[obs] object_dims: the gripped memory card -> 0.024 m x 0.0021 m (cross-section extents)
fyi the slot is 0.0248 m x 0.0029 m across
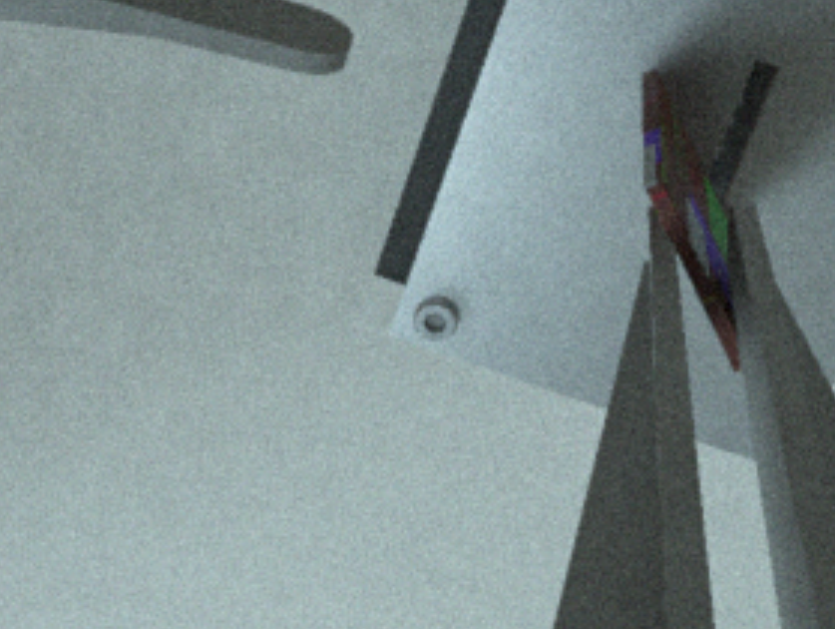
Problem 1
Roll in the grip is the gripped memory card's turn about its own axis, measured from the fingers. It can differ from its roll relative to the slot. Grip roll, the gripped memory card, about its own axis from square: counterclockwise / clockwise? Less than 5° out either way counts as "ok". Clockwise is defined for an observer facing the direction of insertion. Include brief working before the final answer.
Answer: Across its leading end, its midline runs from (678, 151) to (693, 145)
Square in the fingers, that would run from (678, 148) to (693, 148)
So it's rolled about 24° counterclockwise
Answer: counterclockwise

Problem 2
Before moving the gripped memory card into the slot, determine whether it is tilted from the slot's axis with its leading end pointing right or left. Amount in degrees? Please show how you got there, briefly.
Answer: Leading end at (685, 148)
30 mm back along its center line: (698, 268)
If it were straight, that would be at (688, 271)
The difference has a component of 10.4 px right
At about 9.31 px/mm, that's 10.4 / 9.31 = 1.1 mm
Its rear end leans asin(1.1 / 30) = 2° that way, so its leading end points left
Answer: left, 2°

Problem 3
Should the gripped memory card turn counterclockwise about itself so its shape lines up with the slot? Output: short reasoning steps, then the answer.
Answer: Across its leading end, its midline runs from (678, 151) to (693, 145)
Matched to the slot, that would run from (678, 145) to (693, 150)
So it's rolled about 44° counterclockwise
Answer: no

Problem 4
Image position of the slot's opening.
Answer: (732, 147)

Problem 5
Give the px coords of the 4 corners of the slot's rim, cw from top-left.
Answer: (756, 61), (777, 69), (709, 230), (689, 223)

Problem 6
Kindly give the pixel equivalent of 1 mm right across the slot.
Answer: 7.6

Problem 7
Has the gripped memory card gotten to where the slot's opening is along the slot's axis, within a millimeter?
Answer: yes

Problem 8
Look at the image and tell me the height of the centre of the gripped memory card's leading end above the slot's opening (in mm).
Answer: 0.2 mm

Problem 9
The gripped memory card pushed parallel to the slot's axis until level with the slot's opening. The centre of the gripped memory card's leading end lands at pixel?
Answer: (685, 147)
